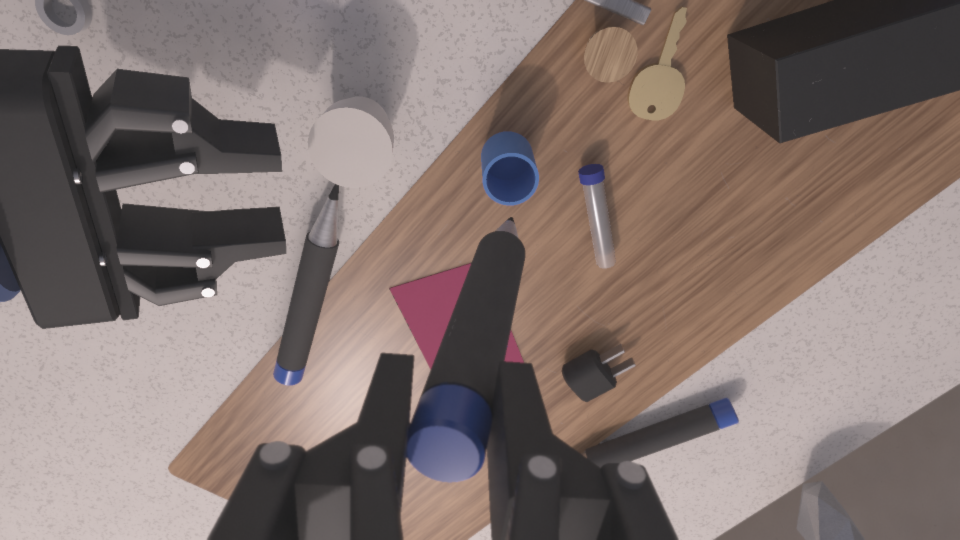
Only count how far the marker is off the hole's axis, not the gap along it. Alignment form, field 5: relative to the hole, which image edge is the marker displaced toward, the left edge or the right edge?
Left edge
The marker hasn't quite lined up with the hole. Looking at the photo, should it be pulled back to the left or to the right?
It should be pulled back to the right.
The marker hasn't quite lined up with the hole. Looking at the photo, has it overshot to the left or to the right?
It has overshot to the left.
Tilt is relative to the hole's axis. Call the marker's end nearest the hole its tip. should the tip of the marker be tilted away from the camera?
no
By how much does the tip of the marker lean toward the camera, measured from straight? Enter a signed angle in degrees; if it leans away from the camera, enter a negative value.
-7°
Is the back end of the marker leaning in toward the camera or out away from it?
toward
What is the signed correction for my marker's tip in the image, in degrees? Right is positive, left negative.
-9°
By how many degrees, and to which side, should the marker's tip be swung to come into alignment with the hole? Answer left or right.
9 degrees, left
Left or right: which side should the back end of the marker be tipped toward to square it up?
Right
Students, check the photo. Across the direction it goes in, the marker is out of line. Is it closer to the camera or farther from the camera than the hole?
Closer
